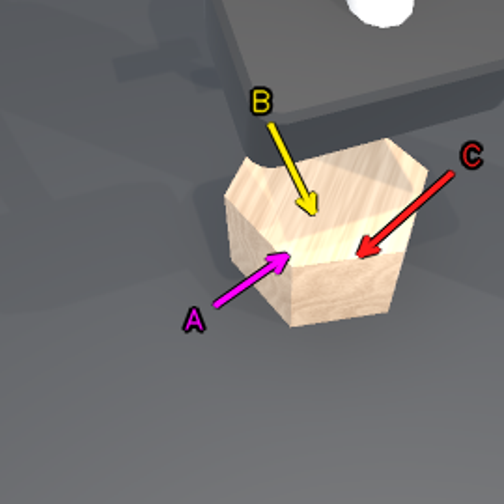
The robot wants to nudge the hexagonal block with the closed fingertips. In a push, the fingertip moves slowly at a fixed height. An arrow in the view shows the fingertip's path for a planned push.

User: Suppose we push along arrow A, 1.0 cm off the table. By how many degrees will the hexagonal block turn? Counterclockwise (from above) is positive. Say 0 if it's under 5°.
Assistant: 0
